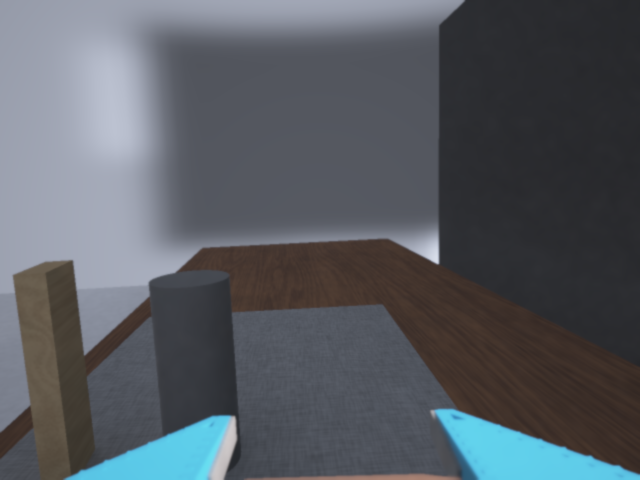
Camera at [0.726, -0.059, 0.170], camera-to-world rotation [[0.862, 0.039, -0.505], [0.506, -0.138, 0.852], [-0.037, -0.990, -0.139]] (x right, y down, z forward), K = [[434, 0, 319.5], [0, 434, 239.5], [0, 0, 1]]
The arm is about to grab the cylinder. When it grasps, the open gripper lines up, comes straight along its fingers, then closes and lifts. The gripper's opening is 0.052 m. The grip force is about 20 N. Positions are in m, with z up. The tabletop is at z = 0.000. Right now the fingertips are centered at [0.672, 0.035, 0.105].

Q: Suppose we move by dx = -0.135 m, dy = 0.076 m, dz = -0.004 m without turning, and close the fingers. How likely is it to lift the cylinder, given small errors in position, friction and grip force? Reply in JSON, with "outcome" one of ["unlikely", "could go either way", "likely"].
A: {"outcome": "could go either way"}
